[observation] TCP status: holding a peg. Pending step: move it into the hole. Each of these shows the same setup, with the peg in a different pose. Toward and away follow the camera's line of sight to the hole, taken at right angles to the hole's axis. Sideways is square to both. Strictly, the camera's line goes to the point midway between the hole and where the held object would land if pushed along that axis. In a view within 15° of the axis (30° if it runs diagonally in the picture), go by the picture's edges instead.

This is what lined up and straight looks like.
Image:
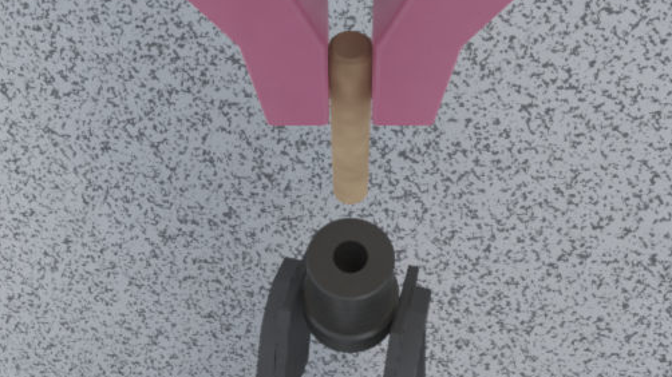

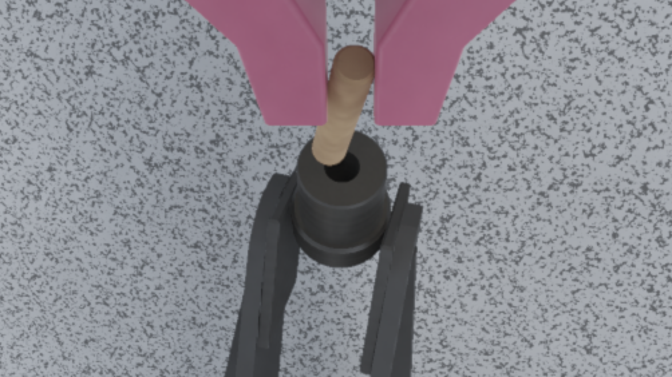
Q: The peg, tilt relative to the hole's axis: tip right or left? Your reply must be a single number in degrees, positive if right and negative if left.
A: -5
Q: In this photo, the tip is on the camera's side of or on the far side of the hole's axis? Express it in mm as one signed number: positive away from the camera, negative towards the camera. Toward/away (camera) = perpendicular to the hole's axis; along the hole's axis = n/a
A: -4
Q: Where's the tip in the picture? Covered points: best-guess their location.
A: x=328, y=149
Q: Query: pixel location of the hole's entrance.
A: x=342, y=166

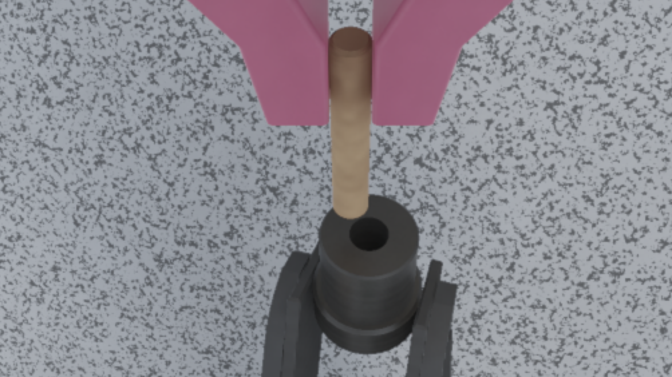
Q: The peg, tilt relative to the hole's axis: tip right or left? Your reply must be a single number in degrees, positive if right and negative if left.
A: 0
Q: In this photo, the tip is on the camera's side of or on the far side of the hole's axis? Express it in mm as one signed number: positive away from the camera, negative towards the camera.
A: +1
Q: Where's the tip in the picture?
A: x=350, y=205
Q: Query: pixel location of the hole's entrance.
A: x=369, y=233

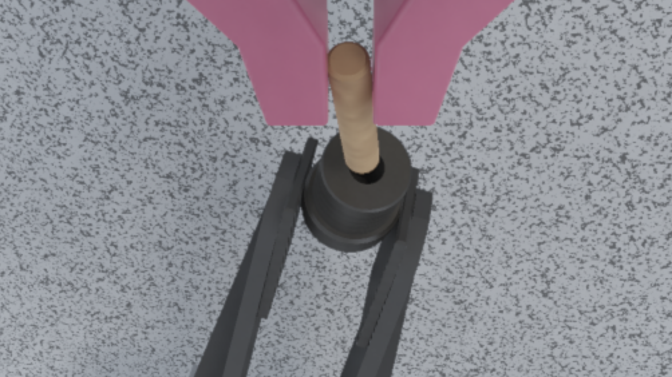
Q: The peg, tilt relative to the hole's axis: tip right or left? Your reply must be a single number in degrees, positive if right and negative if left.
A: +10
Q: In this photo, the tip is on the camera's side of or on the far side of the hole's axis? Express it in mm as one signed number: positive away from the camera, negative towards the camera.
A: -3
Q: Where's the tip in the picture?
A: x=362, y=157
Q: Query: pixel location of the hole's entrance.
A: x=366, y=166

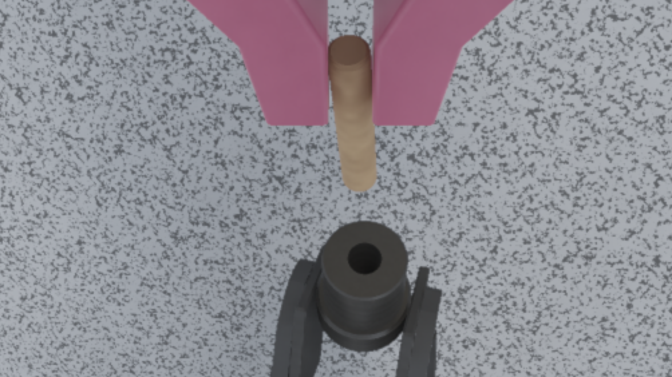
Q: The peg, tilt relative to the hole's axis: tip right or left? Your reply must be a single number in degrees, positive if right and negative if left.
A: +3
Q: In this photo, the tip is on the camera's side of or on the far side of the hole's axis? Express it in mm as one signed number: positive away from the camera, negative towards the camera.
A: +1
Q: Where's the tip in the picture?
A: x=359, y=177
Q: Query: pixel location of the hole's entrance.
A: x=364, y=258

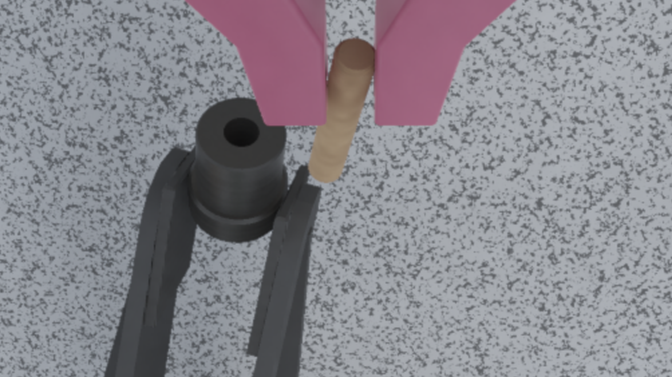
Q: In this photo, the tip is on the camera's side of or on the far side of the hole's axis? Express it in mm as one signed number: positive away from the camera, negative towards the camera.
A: -13
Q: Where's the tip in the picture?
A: x=325, y=168
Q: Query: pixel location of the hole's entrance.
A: x=241, y=132

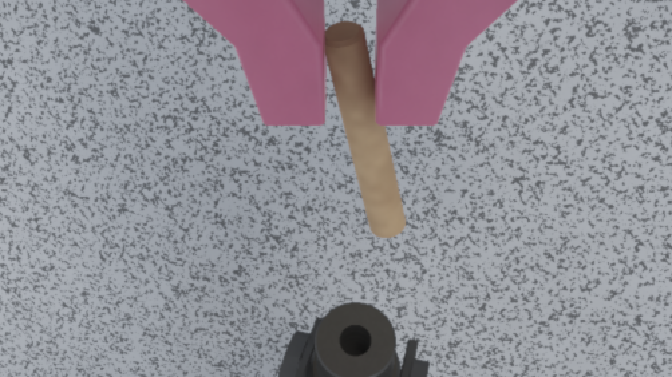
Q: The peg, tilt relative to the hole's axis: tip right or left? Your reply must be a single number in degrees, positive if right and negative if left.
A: +12
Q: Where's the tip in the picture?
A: x=388, y=226
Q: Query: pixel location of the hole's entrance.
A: x=355, y=340

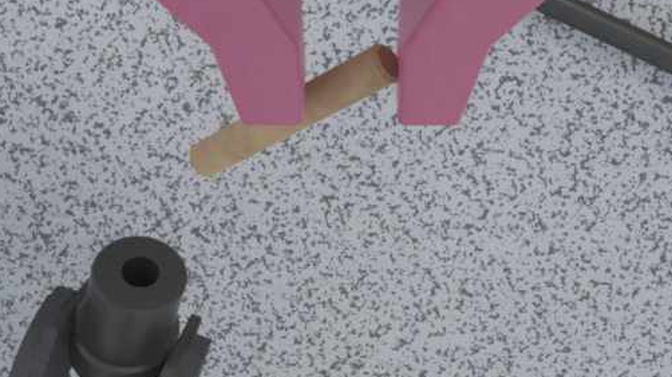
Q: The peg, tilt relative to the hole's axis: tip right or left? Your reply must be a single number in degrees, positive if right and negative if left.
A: -31
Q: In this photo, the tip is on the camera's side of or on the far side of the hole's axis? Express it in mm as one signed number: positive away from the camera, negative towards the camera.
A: -1
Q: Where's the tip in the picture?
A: x=201, y=161
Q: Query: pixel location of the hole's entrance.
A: x=140, y=271
